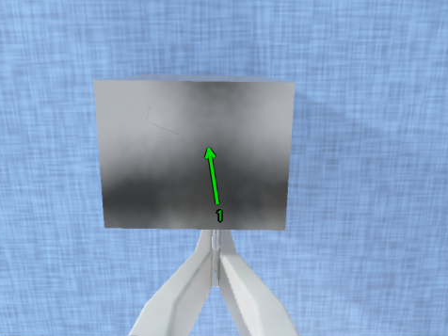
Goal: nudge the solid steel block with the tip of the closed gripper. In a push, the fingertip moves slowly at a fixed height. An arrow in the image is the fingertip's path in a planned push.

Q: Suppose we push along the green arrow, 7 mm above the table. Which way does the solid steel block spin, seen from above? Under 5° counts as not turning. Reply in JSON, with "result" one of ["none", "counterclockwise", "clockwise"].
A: {"result": "none"}
